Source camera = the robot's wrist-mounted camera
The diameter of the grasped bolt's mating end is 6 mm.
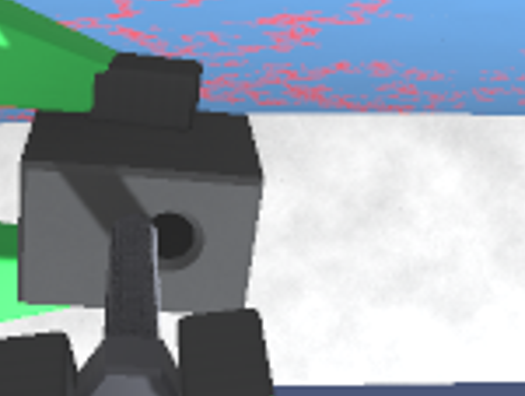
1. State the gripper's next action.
Shift the grasped bolt 4 mm right and 1 mm farther from the camera. Then push it straight in.

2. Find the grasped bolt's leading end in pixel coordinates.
(133, 233)

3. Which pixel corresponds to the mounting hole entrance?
(169, 240)

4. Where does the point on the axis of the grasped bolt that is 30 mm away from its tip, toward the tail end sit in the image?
(131, 370)

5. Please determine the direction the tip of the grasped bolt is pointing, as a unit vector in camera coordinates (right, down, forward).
[-0.15, -0.55, 0.82]

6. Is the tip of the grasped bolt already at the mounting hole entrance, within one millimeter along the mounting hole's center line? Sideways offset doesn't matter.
yes

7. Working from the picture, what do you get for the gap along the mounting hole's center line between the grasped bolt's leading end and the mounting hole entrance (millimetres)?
0 mm

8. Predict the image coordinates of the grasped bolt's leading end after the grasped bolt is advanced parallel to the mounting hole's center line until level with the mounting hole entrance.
(133, 233)

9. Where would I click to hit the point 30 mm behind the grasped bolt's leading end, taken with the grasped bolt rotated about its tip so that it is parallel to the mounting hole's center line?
(131, 370)
